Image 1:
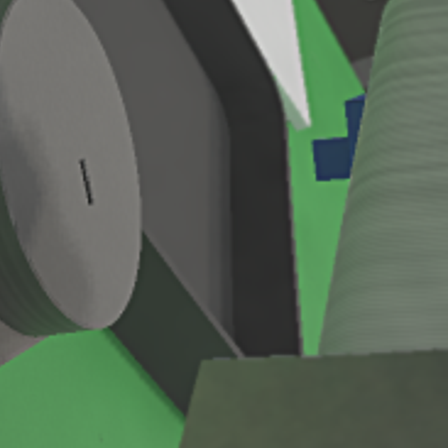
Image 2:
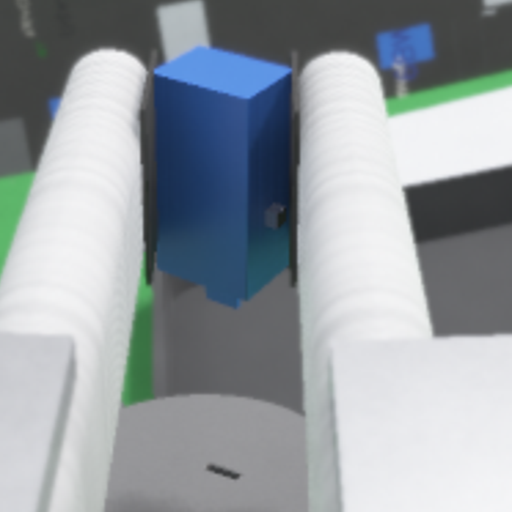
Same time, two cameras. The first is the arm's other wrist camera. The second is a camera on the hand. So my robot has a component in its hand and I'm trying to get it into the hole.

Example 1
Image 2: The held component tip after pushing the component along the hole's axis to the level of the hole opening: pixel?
(233, 477)

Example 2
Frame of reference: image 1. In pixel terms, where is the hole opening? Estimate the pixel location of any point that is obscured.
(87, 181)

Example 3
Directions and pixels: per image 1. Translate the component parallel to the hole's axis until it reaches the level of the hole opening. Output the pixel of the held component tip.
(89, 199)

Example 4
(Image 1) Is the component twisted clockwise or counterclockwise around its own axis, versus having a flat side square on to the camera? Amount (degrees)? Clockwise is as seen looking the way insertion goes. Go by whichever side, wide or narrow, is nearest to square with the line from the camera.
Can't tell exactly from this view: probably between 15 deg clockwise and 13 deg counterclockwise. I'd look again from closer, or from another side.

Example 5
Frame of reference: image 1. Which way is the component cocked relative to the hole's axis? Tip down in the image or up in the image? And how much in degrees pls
Up, 5 deg

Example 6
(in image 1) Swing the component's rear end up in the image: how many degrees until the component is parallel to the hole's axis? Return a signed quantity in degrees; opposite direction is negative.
5

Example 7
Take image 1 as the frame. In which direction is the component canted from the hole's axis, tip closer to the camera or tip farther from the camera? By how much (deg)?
Farther, 3 deg

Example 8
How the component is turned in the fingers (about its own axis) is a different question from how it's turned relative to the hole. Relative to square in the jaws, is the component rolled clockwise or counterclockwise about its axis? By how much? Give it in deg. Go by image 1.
Clockwise, 32 deg

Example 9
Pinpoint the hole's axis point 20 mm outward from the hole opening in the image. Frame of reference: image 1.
(243, 154)

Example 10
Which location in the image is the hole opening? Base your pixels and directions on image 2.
(222, 471)

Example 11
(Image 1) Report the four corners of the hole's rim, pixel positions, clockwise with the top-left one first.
(80, 160), (84, 159), (93, 202), (89, 204)

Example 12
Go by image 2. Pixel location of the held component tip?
(223, 302)

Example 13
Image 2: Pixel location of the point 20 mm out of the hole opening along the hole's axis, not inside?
(215, 351)

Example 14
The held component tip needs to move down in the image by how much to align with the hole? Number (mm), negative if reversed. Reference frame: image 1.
-2.2

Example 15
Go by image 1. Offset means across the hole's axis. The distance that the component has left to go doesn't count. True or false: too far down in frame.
True

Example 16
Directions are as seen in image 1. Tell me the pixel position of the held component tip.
(314, 160)

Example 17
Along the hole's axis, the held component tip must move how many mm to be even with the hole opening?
28.3 mm

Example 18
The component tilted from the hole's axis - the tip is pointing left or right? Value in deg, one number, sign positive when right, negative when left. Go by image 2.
-2
